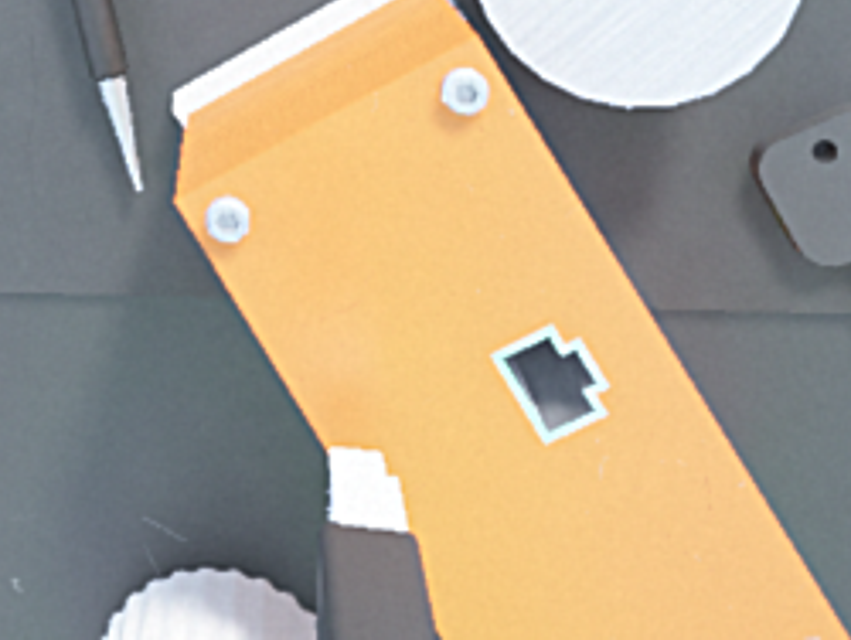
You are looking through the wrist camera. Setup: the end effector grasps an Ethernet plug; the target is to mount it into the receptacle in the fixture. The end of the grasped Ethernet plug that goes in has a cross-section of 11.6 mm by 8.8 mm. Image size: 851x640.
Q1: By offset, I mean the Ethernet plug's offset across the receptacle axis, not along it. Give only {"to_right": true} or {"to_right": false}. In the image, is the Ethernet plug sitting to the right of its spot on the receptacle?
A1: {"to_right": false}

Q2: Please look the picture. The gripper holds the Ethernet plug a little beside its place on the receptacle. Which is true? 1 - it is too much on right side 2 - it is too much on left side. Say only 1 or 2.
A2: 2

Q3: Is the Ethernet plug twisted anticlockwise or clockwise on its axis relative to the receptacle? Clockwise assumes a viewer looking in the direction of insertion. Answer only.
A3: clockwise

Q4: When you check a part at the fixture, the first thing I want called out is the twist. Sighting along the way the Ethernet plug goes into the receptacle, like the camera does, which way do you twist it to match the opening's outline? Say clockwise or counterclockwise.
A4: counterclockwise

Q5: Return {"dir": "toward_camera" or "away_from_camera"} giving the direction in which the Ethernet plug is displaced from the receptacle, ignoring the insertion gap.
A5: {"dir": "away_from_camera"}

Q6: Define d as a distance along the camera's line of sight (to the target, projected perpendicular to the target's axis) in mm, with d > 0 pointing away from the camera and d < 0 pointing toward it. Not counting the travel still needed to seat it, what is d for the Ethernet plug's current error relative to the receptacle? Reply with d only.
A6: 3

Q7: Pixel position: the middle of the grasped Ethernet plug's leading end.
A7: (353, 489)

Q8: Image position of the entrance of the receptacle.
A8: (548, 384)

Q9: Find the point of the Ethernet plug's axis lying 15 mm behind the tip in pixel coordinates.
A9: (366, 582)

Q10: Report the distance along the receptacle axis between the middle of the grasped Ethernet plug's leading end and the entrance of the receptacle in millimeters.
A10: 8 mm

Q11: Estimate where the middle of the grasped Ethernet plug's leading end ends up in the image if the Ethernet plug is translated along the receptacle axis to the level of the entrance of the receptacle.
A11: (347, 448)

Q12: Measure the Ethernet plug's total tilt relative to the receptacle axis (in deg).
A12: 2

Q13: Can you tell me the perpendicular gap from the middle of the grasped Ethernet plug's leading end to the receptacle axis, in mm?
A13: 30
